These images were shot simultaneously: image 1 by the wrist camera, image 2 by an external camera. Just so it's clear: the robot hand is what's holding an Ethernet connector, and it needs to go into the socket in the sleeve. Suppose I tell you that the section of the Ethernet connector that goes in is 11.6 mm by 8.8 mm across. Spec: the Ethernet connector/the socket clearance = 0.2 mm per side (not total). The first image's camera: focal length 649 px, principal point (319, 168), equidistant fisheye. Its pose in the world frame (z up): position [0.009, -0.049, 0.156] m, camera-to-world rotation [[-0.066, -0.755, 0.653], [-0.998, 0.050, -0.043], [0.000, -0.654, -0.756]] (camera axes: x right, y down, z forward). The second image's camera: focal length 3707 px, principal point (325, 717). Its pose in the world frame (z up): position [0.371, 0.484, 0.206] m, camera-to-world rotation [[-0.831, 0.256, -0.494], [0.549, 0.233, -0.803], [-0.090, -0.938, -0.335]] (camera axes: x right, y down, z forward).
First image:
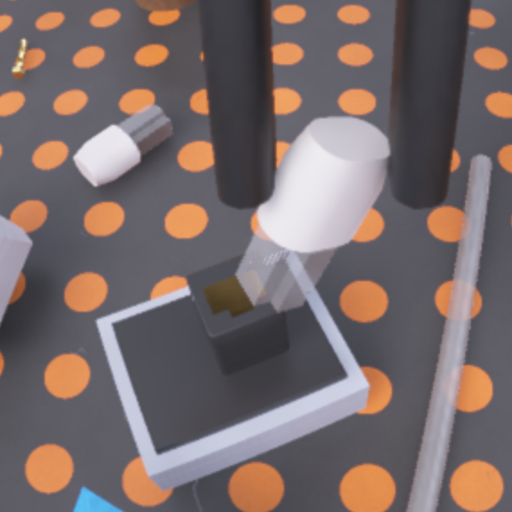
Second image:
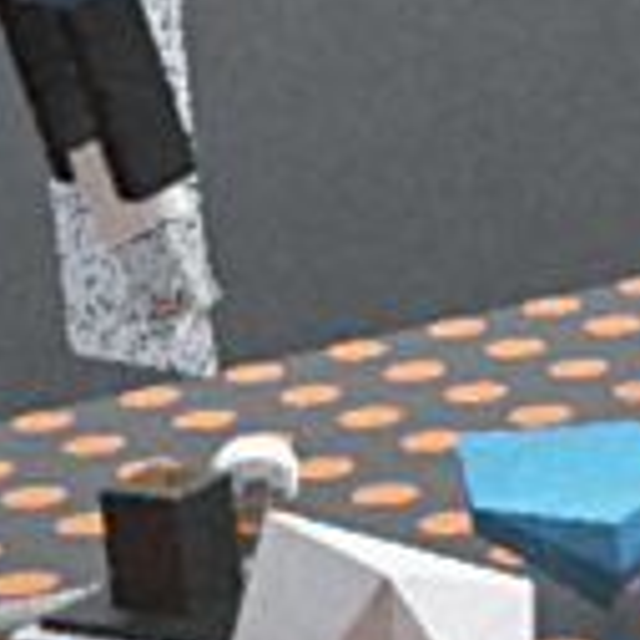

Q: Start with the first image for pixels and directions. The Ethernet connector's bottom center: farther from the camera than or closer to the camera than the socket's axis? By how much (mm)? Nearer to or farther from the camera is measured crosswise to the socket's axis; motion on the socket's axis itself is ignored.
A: Closer, 14 mm
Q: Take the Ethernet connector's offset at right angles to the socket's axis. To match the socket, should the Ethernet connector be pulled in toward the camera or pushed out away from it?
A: Pushed out
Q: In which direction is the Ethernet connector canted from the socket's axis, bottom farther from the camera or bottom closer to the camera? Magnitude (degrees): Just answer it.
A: Closer, 7 degrees
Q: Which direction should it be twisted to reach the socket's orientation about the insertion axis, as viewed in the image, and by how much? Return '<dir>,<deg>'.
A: clockwise,5
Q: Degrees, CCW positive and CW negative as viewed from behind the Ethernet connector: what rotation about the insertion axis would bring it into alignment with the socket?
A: -5°
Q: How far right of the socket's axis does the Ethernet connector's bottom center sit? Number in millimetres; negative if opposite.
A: 7
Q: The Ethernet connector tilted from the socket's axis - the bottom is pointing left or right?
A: Left
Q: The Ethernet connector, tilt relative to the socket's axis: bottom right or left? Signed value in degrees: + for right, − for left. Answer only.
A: -24
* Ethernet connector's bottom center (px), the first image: (273, 284)
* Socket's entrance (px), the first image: (234, 291)
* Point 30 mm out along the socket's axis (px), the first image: (215, 204)
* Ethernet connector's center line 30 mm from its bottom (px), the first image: (345, 149)
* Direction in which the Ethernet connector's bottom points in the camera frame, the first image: [-0.38, 0.73, 0.56]
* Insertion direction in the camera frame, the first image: [0.00, 0.65, 0.76]
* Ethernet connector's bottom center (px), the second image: (187, 314)
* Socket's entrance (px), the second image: (164, 479)
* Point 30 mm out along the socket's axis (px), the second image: (145, 302)
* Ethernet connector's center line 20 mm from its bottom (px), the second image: (136, 205)
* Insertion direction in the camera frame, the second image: [0.09, 0.94, 0.33]
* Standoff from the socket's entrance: 24 mm
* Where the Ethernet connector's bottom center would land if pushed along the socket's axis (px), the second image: (201, 452)
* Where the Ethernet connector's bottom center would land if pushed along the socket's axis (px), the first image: (280, 345)
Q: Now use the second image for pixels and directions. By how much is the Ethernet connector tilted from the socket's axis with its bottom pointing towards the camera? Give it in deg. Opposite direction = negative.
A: 16
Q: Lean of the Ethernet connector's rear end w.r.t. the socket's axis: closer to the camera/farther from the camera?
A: Farther
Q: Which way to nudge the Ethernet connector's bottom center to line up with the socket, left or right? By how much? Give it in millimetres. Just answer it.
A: Left, 7 mm
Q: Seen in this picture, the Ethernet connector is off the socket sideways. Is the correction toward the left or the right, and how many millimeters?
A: Toward the left, 7 mm
